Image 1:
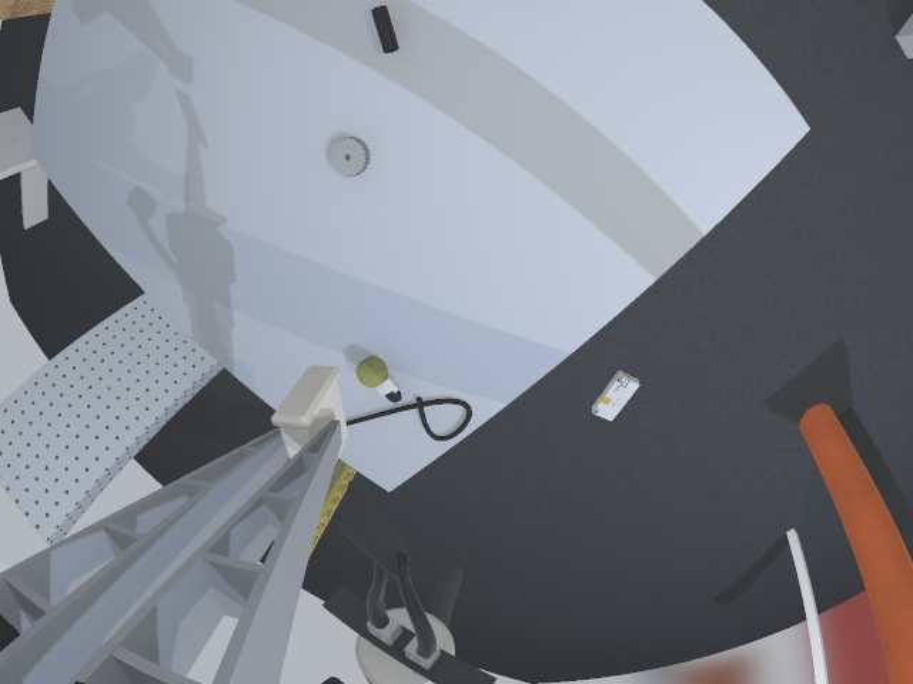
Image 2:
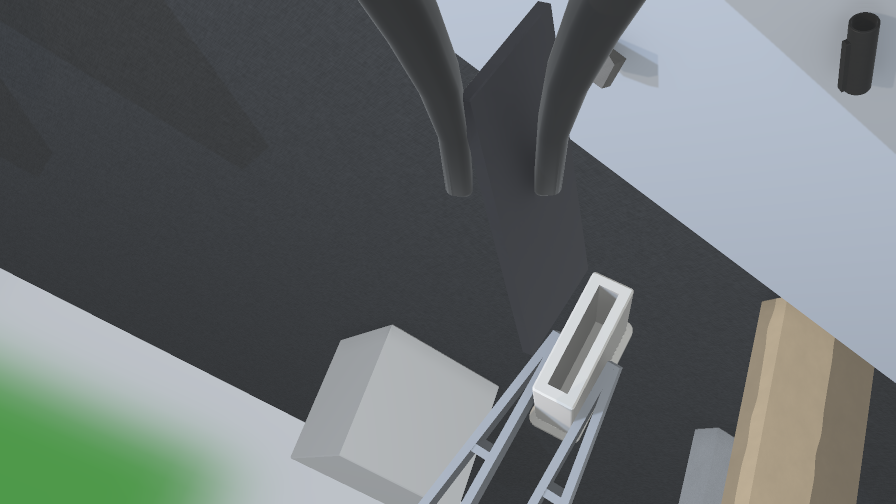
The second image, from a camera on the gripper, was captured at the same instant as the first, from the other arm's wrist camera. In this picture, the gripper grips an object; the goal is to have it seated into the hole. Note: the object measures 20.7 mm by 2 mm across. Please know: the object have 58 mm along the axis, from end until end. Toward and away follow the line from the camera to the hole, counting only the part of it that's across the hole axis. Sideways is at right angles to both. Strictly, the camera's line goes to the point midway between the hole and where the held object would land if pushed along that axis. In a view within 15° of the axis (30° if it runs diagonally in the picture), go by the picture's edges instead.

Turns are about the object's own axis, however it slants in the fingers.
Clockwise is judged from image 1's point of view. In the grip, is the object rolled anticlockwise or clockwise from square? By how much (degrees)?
31 deg anticlockwise

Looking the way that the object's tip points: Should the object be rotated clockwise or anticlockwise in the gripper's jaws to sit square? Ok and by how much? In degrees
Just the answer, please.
31 deg anticlockwise
